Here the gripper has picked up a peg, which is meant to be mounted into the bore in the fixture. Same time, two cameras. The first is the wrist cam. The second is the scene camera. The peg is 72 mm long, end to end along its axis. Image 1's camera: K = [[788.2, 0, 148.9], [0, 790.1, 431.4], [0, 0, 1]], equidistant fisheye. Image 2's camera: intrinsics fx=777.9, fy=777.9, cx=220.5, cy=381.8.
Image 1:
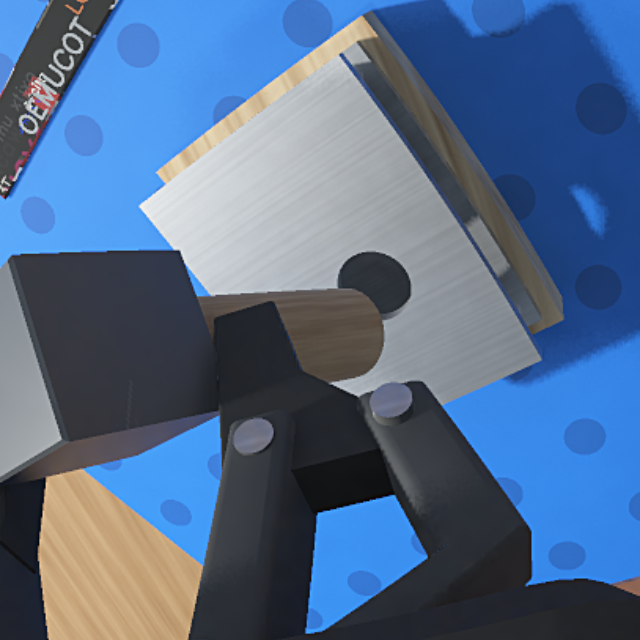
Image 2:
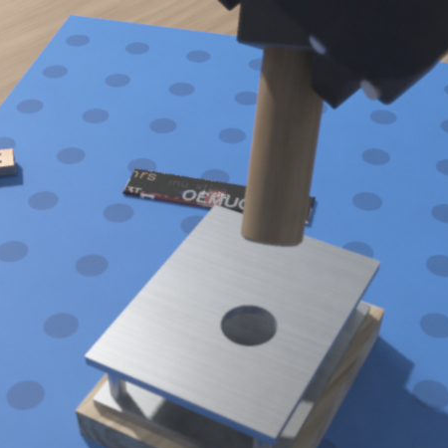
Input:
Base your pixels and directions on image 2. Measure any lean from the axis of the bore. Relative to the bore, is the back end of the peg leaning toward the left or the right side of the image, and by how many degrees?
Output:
Toward the right side, 4 degrees
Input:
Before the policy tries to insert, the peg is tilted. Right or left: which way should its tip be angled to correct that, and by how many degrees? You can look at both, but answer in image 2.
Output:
Right, 4 degrees
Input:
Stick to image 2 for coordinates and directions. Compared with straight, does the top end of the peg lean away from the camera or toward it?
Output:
away
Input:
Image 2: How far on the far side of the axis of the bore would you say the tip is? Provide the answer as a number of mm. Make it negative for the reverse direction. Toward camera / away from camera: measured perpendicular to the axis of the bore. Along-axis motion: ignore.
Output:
2
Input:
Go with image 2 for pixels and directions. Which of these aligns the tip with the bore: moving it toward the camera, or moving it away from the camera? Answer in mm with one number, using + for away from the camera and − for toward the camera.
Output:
-2
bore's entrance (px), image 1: (374, 286)
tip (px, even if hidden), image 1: (349, 332)
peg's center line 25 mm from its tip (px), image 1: (257, 344)
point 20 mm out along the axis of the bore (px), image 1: (356, 330)
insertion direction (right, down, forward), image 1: [0.41, -0.57, 0.72]
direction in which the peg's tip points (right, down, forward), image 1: [0.76, -0.16, 0.63]
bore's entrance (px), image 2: (249, 325)
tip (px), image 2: (271, 241)
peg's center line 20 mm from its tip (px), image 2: (282, 161)
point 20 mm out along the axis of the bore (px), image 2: (251, 273)
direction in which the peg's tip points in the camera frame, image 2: [-0.11, 0.94, 0.33]
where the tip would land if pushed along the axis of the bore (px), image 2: (264, 321)
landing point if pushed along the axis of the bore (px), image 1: (378, 267)
